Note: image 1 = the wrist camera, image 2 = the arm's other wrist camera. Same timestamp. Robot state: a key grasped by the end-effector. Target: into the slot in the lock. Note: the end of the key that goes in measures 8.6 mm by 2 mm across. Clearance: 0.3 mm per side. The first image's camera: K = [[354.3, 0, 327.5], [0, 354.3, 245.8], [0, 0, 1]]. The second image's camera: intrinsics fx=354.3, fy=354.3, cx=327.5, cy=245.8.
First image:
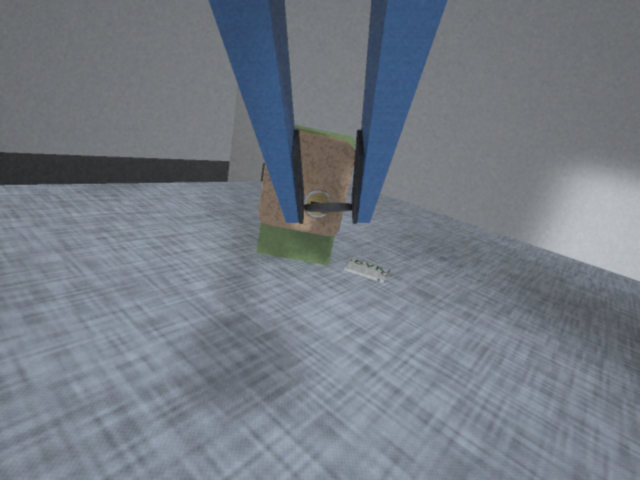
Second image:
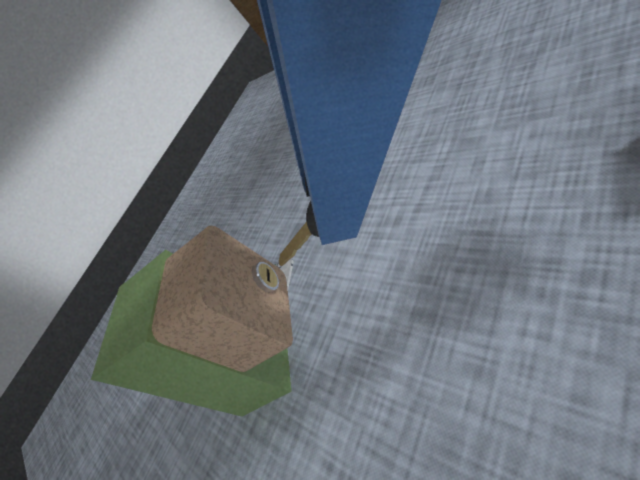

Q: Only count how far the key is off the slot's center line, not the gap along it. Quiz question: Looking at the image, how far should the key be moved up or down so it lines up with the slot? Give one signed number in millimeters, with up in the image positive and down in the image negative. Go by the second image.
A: -1 mm

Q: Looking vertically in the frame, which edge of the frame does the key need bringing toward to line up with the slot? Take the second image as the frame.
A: The bottom edge

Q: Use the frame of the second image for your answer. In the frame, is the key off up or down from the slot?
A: up

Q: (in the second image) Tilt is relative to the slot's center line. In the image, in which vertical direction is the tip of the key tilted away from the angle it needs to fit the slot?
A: Down

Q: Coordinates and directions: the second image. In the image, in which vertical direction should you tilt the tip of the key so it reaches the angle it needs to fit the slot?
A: Up

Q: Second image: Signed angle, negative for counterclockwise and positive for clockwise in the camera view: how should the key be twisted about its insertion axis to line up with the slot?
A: 12°

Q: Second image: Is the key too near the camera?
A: No

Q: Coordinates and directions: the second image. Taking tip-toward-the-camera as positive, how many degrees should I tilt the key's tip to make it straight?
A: 13 degrees

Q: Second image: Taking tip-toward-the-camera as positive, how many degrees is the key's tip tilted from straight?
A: -13 degrees

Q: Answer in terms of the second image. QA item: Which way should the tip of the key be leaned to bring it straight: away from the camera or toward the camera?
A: The tip should be leaned 13° toward the camera.
